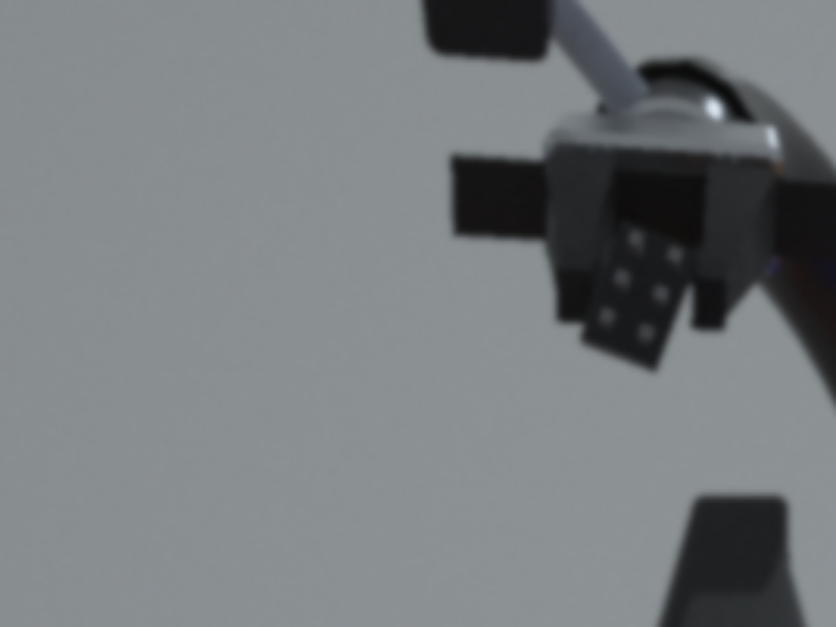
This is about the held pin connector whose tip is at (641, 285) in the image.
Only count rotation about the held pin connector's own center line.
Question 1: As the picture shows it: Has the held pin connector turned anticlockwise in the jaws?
no

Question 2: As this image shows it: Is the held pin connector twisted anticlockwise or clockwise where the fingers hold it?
clockwise

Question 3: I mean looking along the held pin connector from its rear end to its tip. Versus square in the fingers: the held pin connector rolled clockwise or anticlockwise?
anticlockwise
